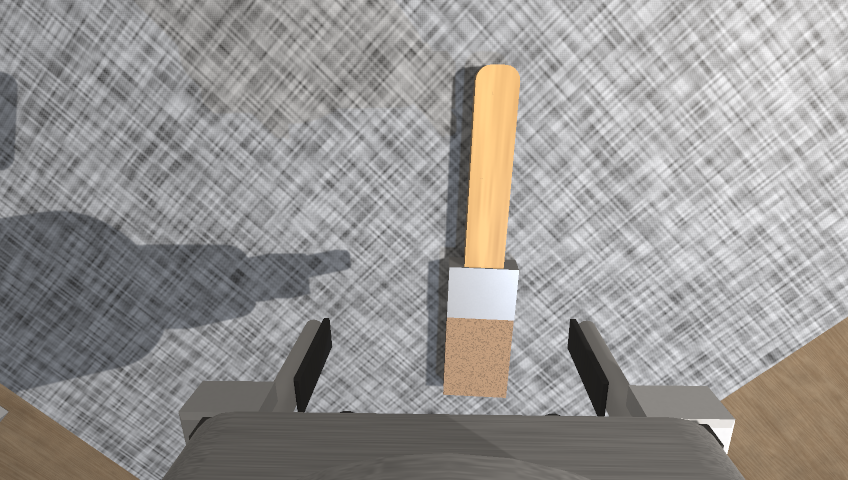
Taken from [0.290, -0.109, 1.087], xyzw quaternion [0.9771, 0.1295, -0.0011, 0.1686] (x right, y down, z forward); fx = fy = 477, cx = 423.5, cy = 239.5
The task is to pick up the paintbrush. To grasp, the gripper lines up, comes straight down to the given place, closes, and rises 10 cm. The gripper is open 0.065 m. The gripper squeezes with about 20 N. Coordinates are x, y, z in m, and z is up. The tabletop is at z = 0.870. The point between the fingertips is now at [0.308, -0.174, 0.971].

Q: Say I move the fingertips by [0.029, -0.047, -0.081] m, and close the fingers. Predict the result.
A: The fingers miss it, and close on air.

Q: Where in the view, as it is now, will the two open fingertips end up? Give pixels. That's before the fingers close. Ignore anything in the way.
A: [412, 343] and [551, 343]
